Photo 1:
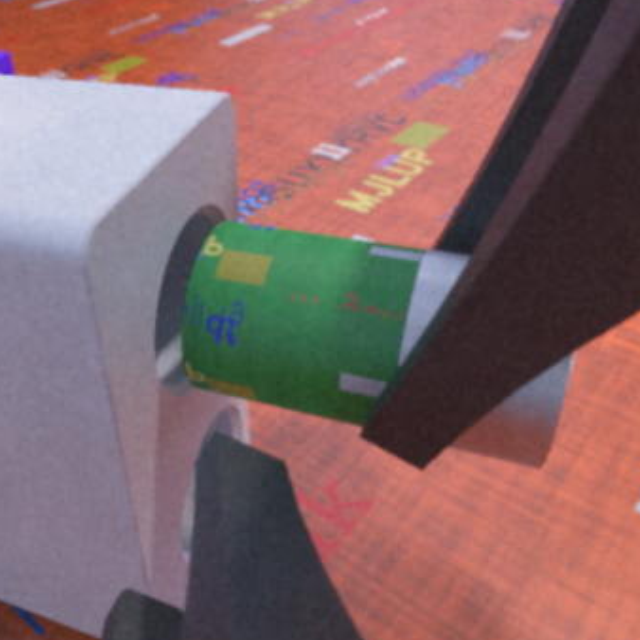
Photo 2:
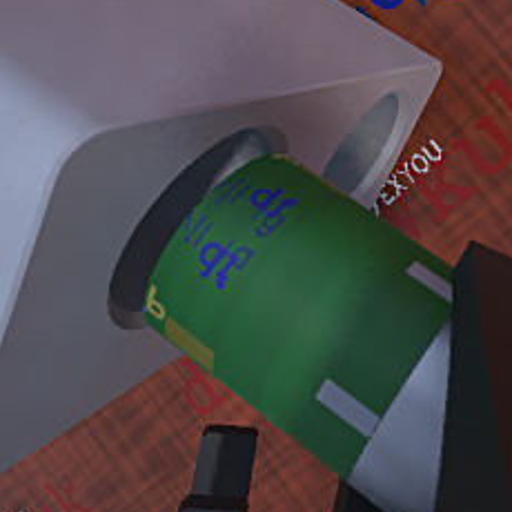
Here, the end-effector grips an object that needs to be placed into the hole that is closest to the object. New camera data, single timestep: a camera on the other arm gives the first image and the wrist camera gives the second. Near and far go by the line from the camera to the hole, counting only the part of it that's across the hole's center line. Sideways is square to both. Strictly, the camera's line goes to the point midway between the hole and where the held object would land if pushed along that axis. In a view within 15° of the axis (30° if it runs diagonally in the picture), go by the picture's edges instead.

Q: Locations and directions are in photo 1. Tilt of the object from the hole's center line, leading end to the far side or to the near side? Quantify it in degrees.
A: 0 degrees
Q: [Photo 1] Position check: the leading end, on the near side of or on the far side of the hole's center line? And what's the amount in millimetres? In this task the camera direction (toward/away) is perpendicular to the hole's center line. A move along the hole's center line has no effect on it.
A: 0 mm
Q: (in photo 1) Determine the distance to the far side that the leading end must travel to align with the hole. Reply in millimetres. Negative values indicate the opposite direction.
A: 0
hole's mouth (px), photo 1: (198, 301)
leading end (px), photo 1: (214, 304)
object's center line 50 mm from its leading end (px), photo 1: (487, 356)
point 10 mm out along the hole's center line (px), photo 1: (246, 310)
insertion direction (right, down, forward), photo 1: [-0.92, -0.17, 0.35]
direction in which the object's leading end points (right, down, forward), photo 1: [-0.92, -0.17, 0.35]
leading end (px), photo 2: (225, 239)
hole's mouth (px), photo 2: (208, 227)
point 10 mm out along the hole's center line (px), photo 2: (256, 262)
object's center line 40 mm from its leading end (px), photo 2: (433, 391)
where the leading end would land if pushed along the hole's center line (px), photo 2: (208, 227)
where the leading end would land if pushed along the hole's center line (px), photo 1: (198, 301)
